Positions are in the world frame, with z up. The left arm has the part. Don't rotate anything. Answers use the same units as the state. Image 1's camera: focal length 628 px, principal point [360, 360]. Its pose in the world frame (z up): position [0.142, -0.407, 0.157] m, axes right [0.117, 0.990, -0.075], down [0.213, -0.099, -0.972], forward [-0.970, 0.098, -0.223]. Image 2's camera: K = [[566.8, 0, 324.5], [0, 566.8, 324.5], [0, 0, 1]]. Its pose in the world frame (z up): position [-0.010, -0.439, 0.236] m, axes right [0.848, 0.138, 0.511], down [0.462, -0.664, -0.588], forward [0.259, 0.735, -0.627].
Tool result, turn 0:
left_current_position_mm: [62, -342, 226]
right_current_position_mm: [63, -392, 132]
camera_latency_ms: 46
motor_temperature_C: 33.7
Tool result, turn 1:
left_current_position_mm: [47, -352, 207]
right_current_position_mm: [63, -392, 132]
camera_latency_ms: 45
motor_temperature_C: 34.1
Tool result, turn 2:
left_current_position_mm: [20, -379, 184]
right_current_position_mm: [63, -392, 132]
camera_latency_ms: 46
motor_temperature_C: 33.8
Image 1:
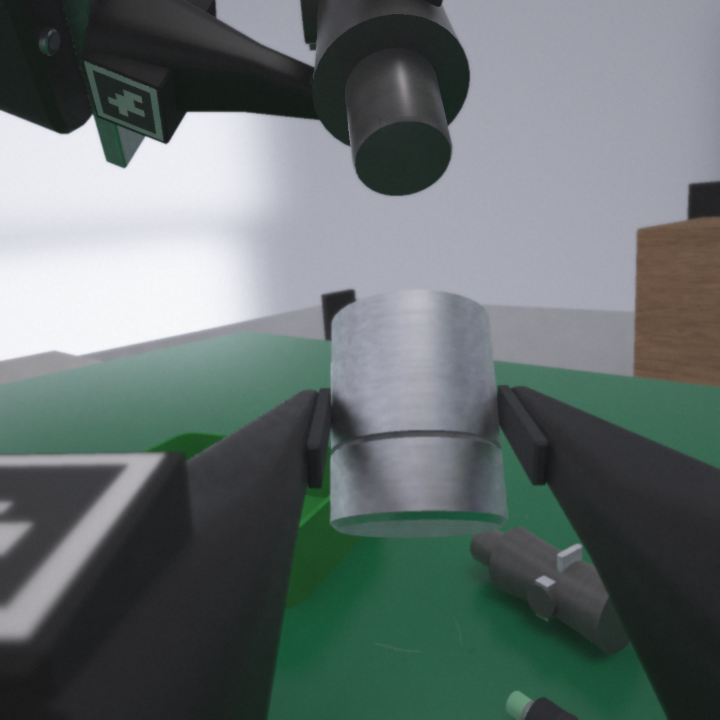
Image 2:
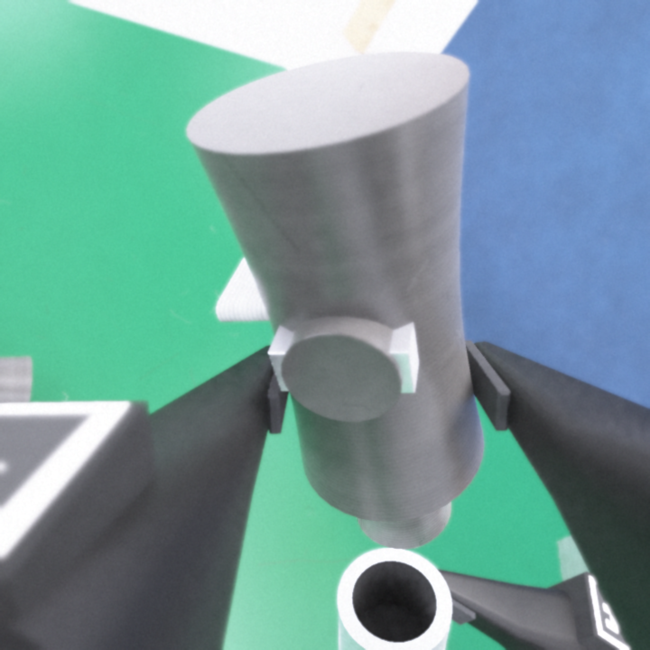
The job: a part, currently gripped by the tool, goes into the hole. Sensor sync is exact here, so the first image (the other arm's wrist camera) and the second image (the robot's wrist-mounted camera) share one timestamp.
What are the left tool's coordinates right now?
[20, -379, 184]
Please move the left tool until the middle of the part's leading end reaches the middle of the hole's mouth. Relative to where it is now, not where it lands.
[16, -3, -24]
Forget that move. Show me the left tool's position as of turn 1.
[47, -352, 207]
